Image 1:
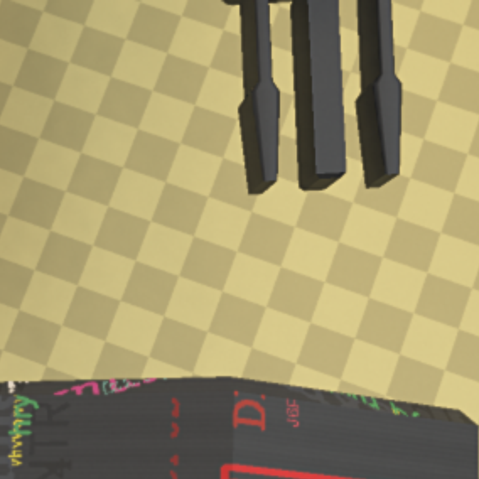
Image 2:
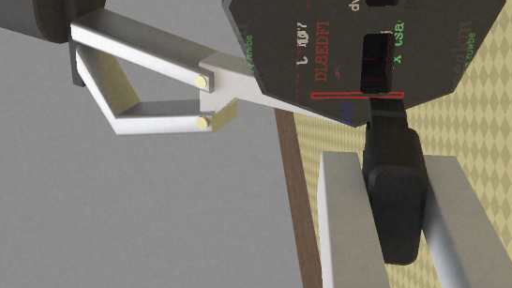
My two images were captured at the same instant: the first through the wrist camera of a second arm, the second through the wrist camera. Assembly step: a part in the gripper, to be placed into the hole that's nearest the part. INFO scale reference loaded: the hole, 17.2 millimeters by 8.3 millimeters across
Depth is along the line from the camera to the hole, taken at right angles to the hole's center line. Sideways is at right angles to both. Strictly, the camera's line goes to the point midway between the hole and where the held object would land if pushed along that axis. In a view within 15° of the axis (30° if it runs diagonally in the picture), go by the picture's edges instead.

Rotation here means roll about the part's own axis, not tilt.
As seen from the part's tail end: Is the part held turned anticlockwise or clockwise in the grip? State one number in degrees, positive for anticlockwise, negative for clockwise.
0
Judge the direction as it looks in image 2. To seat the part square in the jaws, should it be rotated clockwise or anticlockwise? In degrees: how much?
0°
